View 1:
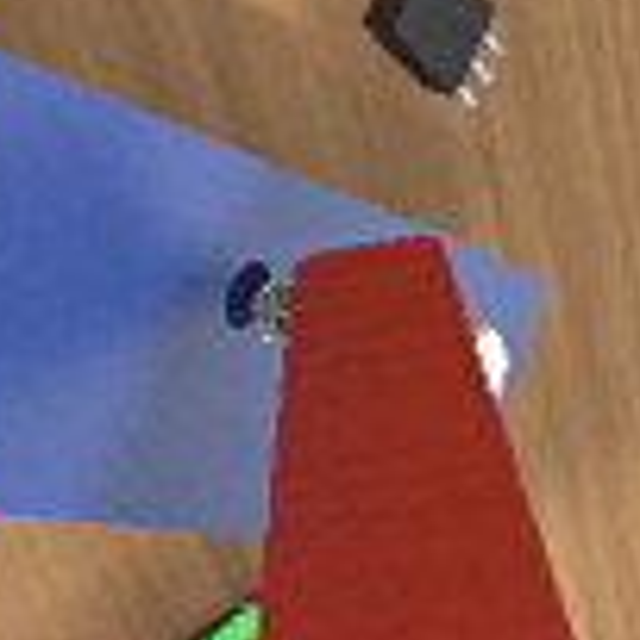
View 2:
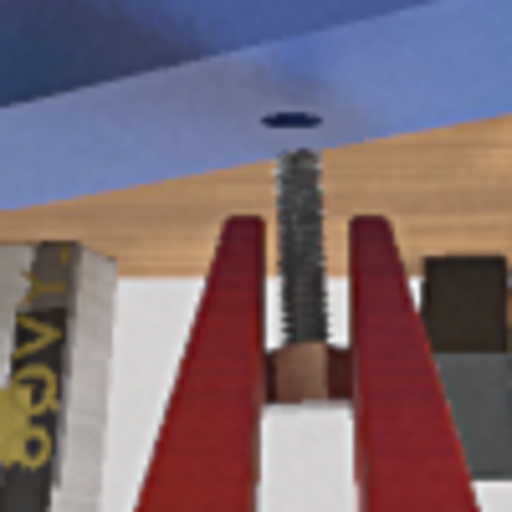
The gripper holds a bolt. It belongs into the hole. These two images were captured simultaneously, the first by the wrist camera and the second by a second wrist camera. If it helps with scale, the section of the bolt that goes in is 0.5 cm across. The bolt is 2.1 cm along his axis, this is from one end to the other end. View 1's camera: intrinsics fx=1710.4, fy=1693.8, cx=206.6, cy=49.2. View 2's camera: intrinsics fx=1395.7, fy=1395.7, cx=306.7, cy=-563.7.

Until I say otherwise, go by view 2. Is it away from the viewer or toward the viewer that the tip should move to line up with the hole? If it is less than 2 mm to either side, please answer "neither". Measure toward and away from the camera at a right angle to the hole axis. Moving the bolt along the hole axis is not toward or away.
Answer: neither

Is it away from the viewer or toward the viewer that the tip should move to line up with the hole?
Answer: Away

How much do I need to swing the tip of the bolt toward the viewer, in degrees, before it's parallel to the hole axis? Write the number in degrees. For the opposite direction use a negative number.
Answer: -1

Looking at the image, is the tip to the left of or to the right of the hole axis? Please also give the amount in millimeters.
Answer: Right, 0.7 mm

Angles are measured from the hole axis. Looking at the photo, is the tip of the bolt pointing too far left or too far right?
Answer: It's pointing too far left.
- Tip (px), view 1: [269, 308]
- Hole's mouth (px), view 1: [248, 294]
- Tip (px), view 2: [297, 154]
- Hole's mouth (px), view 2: [291, 121]
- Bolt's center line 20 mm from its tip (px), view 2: [308, 398]
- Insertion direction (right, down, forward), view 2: [0.00, -0.77, 0.64]
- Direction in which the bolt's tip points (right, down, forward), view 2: [-0.05, -0.78, 0.62]
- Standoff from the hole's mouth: 3.3 mm
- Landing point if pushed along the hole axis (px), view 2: [297, 118]
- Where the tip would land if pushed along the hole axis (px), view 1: [239, 296]
